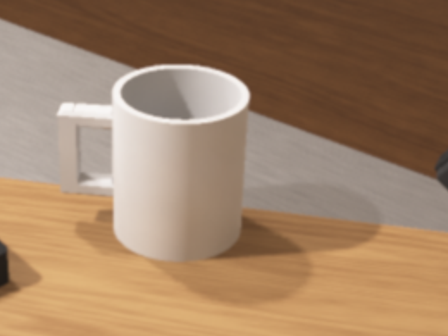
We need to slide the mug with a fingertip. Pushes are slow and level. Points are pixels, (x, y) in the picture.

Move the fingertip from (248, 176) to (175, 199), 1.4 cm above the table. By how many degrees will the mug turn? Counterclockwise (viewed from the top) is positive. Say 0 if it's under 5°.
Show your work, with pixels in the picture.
In the picture, it goes mostly left.
The center of mass is at (166, 170). Projected to the push's height, it's at (166, 203).
The push's line passes through the center of mass.
Pushing left, through the center of mass, slides it with almost no turn.
Answer: 0
